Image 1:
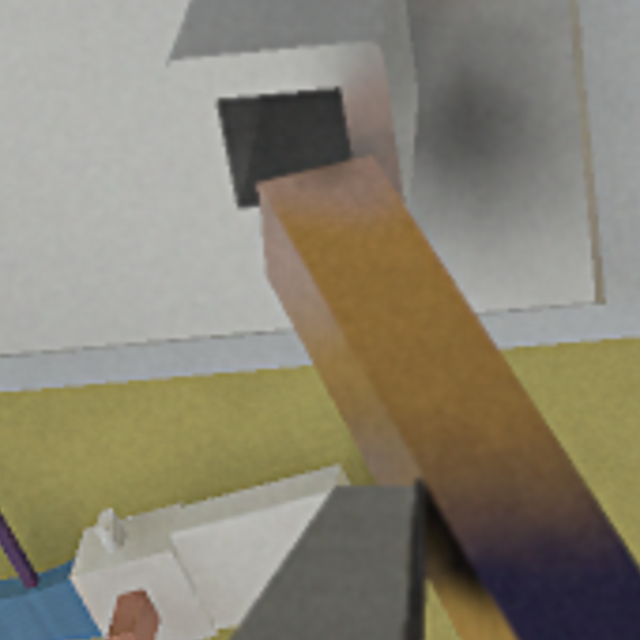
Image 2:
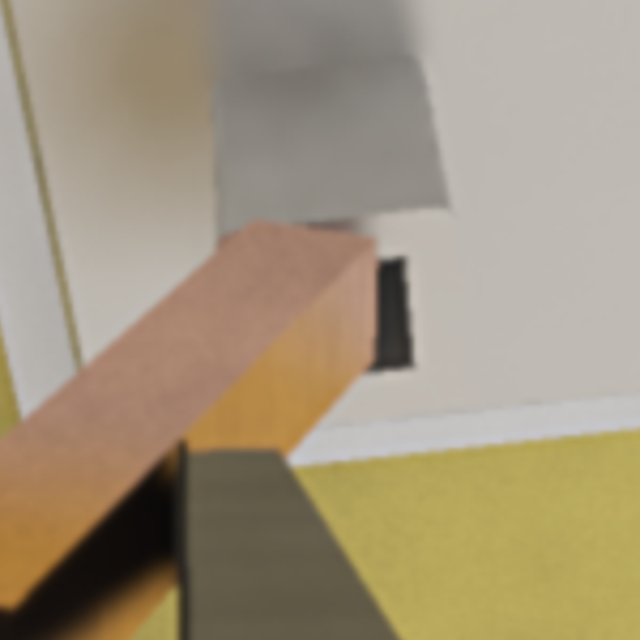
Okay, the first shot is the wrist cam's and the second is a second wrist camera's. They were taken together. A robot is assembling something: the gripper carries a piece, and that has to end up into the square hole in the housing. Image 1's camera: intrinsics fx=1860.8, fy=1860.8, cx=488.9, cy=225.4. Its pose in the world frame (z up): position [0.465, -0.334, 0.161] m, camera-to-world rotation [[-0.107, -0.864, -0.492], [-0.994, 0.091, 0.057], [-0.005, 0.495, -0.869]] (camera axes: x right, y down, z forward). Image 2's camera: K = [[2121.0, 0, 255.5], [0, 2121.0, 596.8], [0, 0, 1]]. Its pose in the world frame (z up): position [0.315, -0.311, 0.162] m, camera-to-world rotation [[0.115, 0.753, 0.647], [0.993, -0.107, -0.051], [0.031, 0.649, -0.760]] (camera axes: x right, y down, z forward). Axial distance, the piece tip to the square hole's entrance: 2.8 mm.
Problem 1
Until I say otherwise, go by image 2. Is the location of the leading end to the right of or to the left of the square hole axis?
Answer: Left
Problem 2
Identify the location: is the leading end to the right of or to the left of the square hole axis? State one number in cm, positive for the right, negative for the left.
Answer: -0.19
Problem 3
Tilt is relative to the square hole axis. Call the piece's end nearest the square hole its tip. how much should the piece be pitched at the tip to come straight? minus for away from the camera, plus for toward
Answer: +12°
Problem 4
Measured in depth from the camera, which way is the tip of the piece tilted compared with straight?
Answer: Away from the camera
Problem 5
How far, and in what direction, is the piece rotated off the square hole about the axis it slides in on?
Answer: 5 degrees clockwise
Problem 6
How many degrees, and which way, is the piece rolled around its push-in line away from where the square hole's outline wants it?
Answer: 5° clockwise.
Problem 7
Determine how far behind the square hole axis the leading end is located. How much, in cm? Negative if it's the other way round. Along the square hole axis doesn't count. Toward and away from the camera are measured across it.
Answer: -0.46
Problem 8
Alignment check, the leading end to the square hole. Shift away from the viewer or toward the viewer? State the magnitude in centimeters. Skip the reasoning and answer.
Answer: Away, 0.46 cm
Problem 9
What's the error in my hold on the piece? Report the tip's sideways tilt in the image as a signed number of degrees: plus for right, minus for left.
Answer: 23°
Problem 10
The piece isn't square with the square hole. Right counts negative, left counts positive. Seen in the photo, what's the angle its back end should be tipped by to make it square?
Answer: -23°
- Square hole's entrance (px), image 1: [288, 149]
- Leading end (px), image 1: [318, 215]
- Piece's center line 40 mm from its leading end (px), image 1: [535, 582]
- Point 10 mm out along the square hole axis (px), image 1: [274, 211]
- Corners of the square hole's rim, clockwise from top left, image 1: [215, 99], [340, 87], [358, 197], [237, 209]
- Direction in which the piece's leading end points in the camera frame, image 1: [-0.41, -0.58, 0.71]
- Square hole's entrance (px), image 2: [344, 320]
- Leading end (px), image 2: [313, 290]
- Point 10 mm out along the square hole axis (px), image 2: [353, 400]
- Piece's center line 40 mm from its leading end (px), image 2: [52, 550]
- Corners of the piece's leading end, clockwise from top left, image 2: [253, 219], [377, 237], [373, 360], [253, 340]
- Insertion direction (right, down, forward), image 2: [-0.03, -0.65, 0.76]
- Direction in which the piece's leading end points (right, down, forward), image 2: [0.38, -0.48, 0.79]
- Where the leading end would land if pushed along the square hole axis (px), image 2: [311, 269]
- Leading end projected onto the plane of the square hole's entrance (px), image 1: [321, 198]
